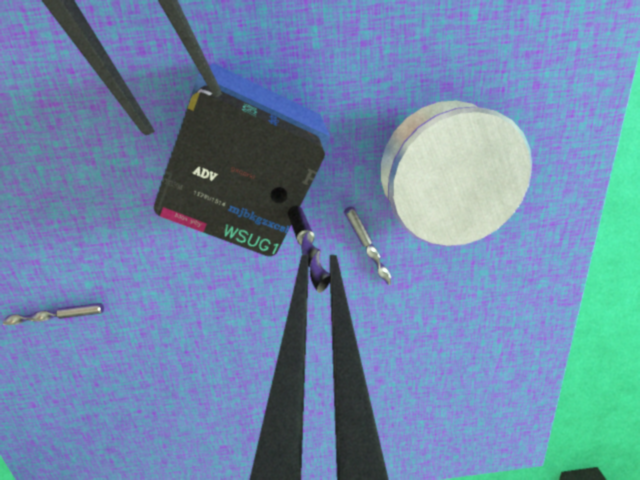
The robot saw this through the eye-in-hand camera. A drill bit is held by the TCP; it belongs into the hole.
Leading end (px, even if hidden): (295, 212)
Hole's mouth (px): (279, 195)
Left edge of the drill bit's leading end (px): (289, 213)
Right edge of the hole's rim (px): (287, 194)
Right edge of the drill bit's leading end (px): (301, 211)
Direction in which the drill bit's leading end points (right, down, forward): [-0.20, -0.44, 0.87]
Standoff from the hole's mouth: 1 mm
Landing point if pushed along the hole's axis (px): (295, 211)
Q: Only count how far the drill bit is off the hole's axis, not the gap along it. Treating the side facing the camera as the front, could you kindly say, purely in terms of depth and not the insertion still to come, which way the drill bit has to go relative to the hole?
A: Toward the front
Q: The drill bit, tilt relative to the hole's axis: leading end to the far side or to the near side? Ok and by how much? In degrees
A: 0 degrees
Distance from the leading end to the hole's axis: 12 mm
